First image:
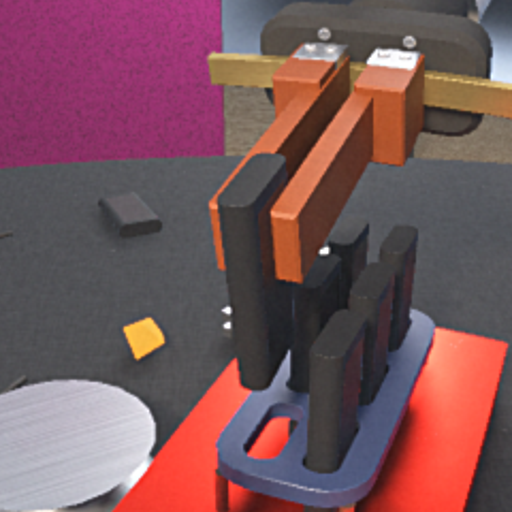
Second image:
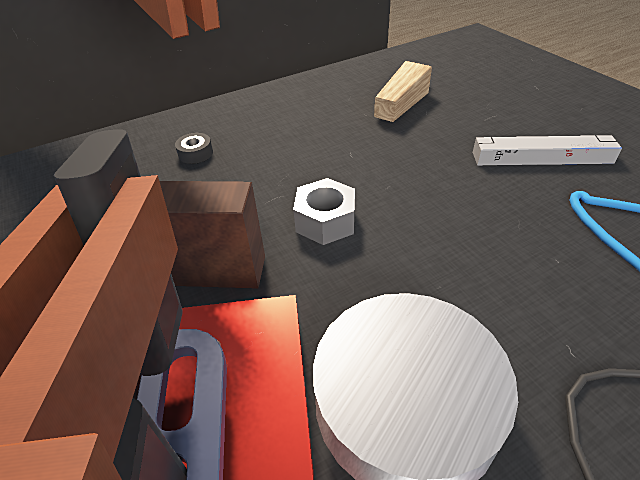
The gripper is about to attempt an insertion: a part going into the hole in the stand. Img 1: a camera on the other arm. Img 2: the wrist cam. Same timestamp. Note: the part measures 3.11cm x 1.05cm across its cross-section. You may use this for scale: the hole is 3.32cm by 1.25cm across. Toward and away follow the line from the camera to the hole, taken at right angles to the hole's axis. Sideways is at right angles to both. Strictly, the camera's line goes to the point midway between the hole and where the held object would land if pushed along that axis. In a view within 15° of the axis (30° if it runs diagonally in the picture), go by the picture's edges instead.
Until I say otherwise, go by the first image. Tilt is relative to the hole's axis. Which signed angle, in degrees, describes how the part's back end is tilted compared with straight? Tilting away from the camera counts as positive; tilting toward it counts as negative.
-10°
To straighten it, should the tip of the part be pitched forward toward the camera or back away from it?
The tip should be pitched forward toward the camera.
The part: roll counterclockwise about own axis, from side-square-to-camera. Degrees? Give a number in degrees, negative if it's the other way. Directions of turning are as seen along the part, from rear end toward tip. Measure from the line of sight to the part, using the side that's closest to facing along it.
-24
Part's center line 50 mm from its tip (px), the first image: [256, 227]
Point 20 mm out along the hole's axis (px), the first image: [275, 379]
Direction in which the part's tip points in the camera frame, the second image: [0.06, 0.83, 0.55]
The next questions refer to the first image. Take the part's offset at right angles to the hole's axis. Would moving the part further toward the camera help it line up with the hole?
No
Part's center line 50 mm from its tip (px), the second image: [113, 206]
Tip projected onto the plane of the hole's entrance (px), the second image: [183, 380]
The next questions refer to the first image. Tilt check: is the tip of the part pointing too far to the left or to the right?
right
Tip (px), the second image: [161, 338]
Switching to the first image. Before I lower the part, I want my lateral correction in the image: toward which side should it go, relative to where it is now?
The right.
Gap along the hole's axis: 28.6 mm
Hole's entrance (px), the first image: [274, 429]
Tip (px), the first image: [267, 359]
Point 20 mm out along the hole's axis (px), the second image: [162, 357]
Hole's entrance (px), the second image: [177, 385]
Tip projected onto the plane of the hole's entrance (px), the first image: [267, 430]
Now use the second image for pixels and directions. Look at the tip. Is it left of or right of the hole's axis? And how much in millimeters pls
Right, 2.6 mm
